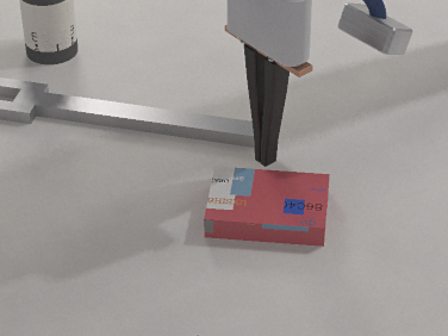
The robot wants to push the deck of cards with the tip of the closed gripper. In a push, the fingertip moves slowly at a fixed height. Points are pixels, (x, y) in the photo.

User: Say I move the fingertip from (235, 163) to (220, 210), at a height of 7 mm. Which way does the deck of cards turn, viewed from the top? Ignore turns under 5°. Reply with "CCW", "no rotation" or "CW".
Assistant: CCW
